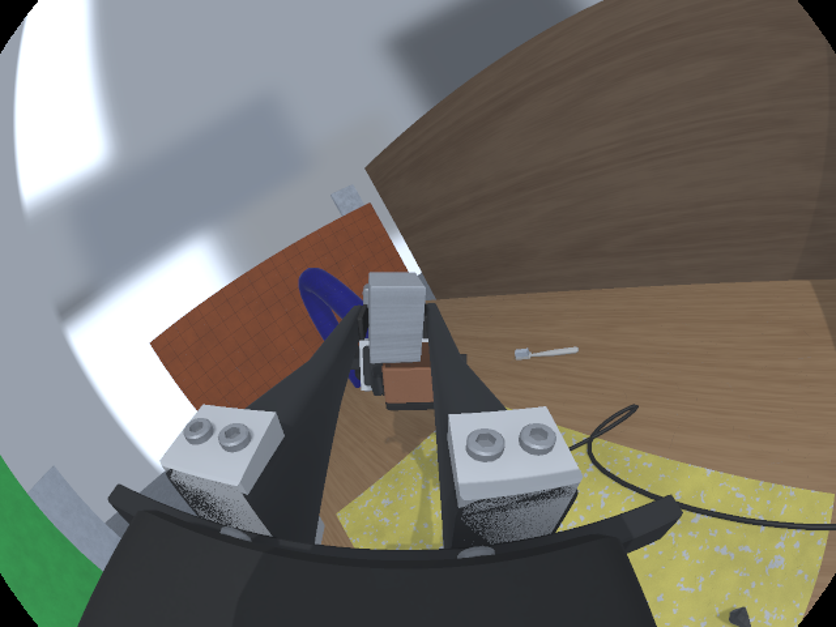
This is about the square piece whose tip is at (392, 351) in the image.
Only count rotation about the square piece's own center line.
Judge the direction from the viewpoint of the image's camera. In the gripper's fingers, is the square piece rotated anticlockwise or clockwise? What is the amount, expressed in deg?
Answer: Anticlockwise, 10 degrees

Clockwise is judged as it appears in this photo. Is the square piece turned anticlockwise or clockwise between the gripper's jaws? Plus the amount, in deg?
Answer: Anticlockwise, 10 degrees

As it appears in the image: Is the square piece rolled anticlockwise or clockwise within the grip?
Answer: Anticlockwise
